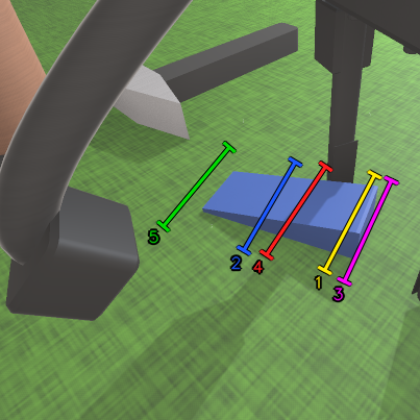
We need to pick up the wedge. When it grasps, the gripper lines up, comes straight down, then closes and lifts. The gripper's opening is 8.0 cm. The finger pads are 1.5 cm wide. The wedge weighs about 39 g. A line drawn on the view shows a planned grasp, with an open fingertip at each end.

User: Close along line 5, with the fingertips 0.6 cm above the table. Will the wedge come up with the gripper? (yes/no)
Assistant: no
